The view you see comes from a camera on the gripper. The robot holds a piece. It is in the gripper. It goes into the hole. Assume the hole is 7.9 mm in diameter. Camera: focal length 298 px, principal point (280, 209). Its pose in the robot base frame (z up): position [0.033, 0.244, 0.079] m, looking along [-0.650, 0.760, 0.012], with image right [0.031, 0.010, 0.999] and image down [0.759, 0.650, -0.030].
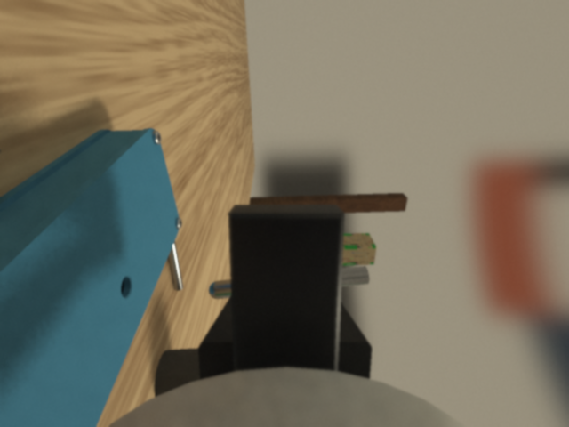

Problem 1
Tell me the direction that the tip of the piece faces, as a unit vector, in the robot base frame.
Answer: [0.06, 0.02, -1.00]
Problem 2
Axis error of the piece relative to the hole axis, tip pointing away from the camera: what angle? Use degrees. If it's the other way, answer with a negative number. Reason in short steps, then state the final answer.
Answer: Tip at (208, 290)
50 mm back along its center line: (336, 278)
If it were straight, that would be at (337, 286)
The difference has a component of 0.2 px away from the camera
At about 0.47 px/mm, that's 0.2 / 0.47 = 0.4 mm
Its back end leans asin(0.4 / 50) = 0° that way
=> 0
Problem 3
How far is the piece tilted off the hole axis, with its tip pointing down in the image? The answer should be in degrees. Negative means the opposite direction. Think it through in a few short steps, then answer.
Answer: Tip at (208, 290)
50 mm back along its center line: (336, 278)
If it were straight, that would be at (337, 286)
The difference has a component of 8.5 px up in the image
At about 2.63 px/mm, that's 8.5 / 2.63 = 3.2 mm
Its back end leans asin(3.2 / 50) = 4° that way, so its tip points down in the image
=> 4
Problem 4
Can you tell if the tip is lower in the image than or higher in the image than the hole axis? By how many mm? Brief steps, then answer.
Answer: Tip at (208, 290), hole at (126, 286)
Gap along the axis ≈ 31.4 mm
Pushed straight in, it lands at (127, 293)
Its miss has a component of 6.7 px down in the image
Scale that way ≈ 2.69 px/mm
Offset = 6.7 / 2.69 = 2.5 mm
=> 2.5 mm lower
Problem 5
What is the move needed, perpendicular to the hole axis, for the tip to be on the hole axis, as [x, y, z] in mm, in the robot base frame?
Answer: [-1.7, -2.2, 0.0]
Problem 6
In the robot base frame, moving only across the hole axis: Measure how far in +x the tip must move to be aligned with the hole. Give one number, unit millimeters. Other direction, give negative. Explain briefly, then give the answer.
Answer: Move down in the image ≈ -2.5 mm, along [0.90, 0.44, 0.00]
Move away from the camera ≈ -1.2 mm, along [-0.44, 0.90, 0.00]
x: -2.5 × 0.9 + -1.2 × -0.44 = -1.7 mm
=> -1.7
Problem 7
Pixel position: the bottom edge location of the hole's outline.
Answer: (125, 297)
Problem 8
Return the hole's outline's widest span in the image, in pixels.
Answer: 21
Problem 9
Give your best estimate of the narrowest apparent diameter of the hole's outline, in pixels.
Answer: 10
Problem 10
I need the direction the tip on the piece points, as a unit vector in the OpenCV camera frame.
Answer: [-1.00, 0.09, -0.04]
